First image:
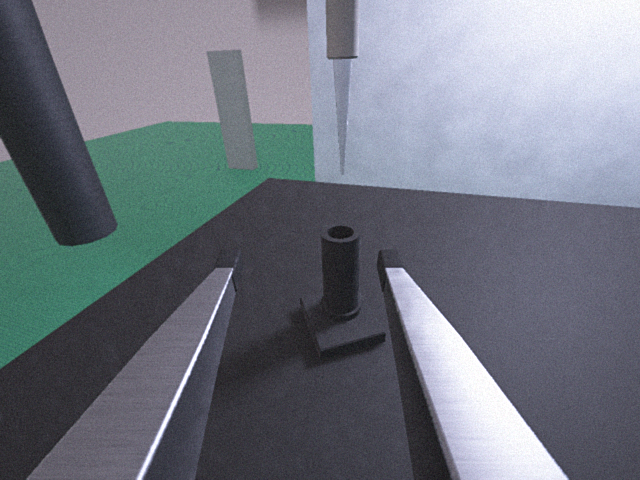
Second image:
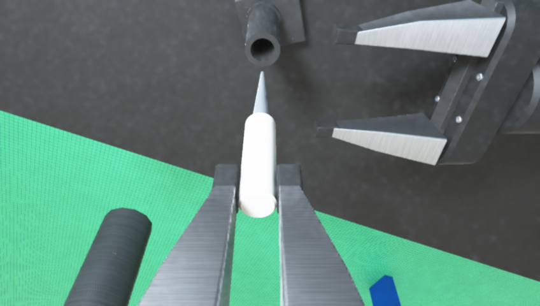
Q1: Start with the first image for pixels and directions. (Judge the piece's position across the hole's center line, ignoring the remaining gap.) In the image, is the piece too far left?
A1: No
